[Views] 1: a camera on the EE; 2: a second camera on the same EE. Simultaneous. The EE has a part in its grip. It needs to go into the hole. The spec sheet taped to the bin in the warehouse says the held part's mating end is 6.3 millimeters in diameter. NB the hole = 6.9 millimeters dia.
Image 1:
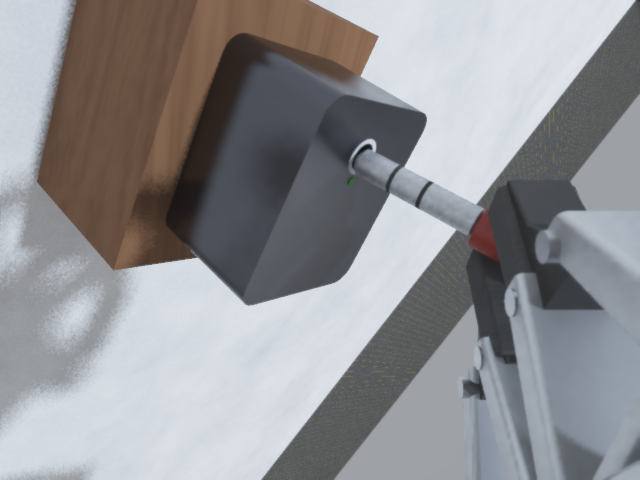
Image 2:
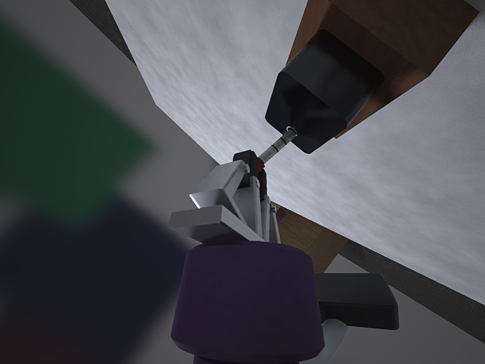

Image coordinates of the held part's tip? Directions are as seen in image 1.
(359, 160)
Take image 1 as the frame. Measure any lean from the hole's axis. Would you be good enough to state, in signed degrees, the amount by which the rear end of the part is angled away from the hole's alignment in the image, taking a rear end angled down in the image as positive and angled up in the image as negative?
-6°
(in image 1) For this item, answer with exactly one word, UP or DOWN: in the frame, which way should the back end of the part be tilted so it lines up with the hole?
DOWN
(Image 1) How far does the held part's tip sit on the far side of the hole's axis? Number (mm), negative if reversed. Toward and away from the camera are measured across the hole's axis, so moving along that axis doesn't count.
-1.0
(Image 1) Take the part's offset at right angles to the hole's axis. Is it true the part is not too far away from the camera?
Yes
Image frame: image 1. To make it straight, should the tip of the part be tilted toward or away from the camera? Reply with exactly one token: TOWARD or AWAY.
AWAY
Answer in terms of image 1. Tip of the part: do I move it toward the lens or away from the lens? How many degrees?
Away from the lens, 6°
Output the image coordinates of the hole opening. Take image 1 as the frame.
(362, 156)
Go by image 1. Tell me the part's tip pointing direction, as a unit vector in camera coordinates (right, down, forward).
[-0.79, -0.49, 0.37]
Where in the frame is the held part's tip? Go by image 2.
(293, 132)
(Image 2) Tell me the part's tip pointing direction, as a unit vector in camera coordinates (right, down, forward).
[0.75, -0.66, 0.04]
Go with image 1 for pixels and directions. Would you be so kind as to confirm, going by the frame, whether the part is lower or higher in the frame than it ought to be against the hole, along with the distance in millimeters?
Lower, 1.0 mm
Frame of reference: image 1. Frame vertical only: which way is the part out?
Toward the bottom
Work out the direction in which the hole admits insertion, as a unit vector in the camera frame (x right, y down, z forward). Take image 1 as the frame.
[-0.69, -0.56, 0.45]
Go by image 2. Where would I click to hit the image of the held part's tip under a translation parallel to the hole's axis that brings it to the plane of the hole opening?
(293, 132)
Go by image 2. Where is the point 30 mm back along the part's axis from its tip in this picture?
(260, 161)
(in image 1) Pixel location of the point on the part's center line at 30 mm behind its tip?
(480, 224)
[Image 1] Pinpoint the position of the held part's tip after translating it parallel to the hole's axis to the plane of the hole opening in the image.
(358, 159)
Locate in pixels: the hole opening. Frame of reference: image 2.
(291, 131)
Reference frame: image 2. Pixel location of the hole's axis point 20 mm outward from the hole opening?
(273, 152)
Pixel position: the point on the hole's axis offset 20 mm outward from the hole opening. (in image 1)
(432, 203)
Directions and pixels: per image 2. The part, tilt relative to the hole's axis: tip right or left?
right
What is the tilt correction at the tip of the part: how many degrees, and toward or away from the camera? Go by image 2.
4° away from the camera
